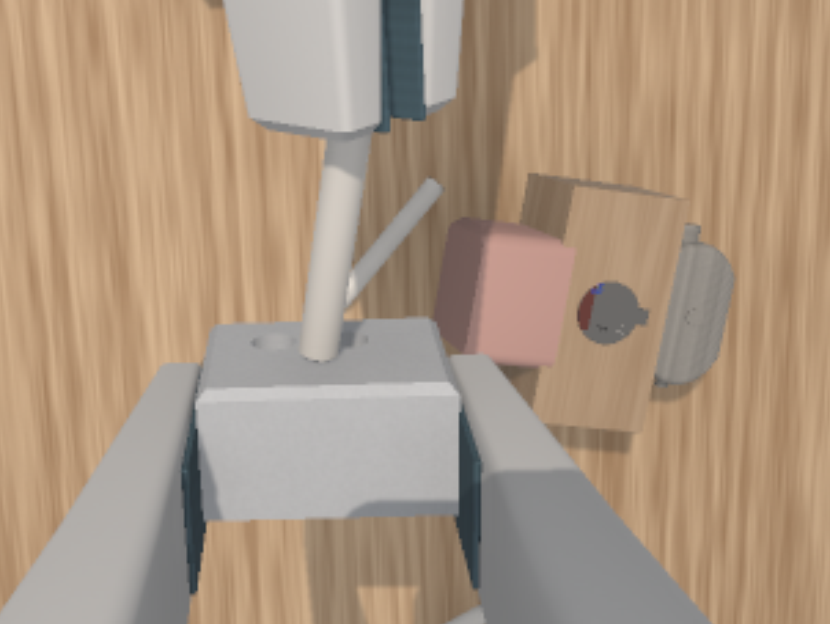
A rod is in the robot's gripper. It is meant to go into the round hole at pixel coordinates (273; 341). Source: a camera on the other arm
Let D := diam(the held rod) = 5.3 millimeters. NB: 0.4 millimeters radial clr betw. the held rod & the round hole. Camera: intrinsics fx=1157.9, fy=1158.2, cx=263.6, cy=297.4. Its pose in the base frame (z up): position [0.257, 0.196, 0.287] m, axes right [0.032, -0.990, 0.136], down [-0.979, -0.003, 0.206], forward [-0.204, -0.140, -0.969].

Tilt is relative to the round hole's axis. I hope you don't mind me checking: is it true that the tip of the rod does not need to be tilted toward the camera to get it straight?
No

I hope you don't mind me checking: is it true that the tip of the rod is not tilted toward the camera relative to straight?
Yes

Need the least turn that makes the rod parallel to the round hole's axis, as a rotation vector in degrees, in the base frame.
[-2, 11, 7]

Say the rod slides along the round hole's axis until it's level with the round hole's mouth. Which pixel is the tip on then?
[318, 357]

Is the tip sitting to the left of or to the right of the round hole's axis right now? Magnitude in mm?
5.9 mm right

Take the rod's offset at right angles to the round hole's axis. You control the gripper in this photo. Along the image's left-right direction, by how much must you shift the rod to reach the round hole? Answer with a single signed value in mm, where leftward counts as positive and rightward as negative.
+5.9 mm

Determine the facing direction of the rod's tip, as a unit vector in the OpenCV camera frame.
[-0.10, 0.87, 0.48]

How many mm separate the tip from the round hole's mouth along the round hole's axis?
0.6 mm

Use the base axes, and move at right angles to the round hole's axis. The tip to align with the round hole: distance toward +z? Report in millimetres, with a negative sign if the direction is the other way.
-7.1

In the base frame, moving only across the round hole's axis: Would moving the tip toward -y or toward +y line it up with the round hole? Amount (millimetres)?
4.9 mm +y

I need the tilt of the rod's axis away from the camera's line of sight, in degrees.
59

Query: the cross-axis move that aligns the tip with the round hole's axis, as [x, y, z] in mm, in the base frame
[0.4, 4.9, -7.1]

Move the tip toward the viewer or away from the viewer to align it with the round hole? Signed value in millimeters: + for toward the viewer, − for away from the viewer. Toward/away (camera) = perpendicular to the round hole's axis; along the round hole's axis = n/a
-6.3

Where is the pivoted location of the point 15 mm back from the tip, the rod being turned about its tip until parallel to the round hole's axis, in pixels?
[314, 244]

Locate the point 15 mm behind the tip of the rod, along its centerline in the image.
[332, 252]

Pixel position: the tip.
[317, 352]
